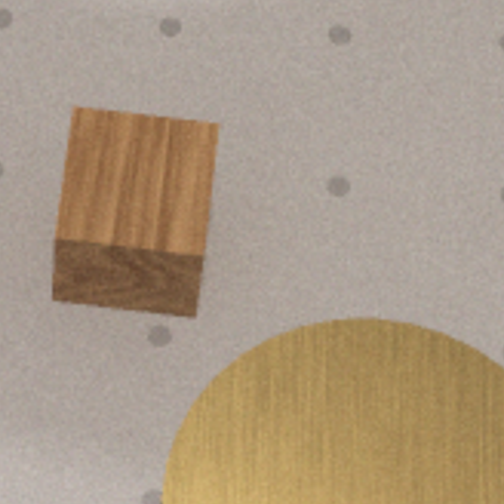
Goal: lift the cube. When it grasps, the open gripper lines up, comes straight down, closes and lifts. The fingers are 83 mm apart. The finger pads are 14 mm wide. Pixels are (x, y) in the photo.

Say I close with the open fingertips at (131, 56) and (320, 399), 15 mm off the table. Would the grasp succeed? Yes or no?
No
